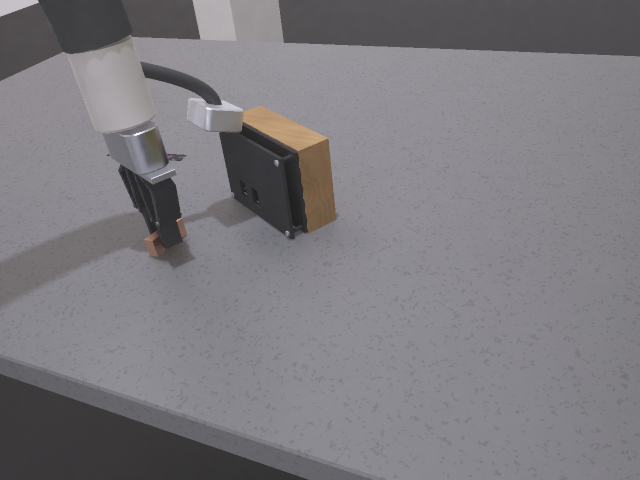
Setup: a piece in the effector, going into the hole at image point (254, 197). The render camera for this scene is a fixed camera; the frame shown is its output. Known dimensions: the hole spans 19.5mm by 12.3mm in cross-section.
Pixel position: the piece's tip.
(180, 225)

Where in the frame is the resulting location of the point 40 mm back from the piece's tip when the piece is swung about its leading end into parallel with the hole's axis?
(146, 240)

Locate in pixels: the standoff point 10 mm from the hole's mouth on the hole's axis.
(247, 200)

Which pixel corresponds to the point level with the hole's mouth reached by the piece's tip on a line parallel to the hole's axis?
(242, 197)

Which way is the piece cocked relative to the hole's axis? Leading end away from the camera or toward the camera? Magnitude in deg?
Away, 22°

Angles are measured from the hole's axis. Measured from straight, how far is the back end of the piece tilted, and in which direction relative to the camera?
22°, toward the camera

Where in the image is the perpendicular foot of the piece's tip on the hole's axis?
(190, 225)

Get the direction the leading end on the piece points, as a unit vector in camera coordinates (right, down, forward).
[0.47, -0.51, 0.72]

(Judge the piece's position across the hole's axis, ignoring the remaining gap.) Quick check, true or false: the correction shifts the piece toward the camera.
True

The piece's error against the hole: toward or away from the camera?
Away

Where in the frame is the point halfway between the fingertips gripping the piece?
(166, 239)

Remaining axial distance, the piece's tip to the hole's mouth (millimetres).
78.9 mm

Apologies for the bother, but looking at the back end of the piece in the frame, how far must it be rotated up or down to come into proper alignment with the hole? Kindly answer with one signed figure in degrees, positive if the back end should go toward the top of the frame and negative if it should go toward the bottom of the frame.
+11°

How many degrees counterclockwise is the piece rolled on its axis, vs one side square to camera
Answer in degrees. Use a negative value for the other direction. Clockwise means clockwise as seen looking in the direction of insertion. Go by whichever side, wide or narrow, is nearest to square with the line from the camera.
-32
